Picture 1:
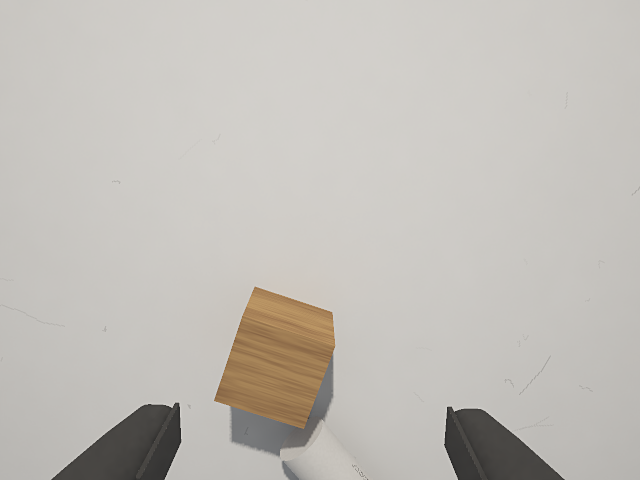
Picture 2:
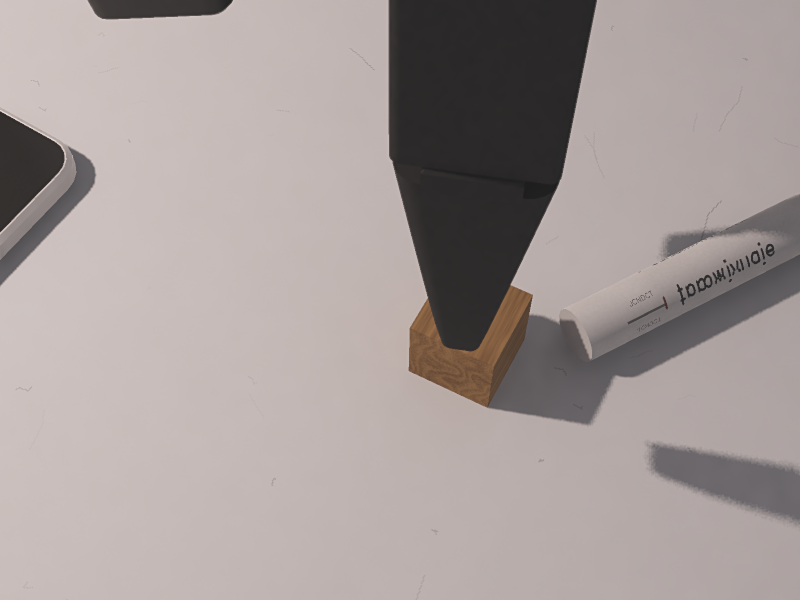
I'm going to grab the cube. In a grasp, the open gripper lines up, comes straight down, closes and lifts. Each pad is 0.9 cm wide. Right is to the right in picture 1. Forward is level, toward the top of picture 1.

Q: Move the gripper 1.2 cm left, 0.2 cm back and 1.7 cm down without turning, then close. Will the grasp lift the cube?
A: No.

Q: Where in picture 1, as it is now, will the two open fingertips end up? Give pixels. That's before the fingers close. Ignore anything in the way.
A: (148, 389) and (374, 392)

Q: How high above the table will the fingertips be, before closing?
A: 3.0 cm

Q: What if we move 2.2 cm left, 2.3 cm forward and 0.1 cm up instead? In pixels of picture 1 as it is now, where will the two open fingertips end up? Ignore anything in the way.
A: (58, 316) and (341, 321)

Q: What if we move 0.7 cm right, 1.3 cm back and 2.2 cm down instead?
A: (235, 420) and (448, 423)

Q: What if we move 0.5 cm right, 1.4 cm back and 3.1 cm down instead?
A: (231, 402) and (430, 405)

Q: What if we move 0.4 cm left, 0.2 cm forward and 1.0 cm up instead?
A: (140, 443) and (435, 447)

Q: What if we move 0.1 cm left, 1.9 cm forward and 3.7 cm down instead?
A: (211, 280) and (411, 283)

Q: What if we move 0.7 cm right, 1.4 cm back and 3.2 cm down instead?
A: (241, 402) and (438, 405)
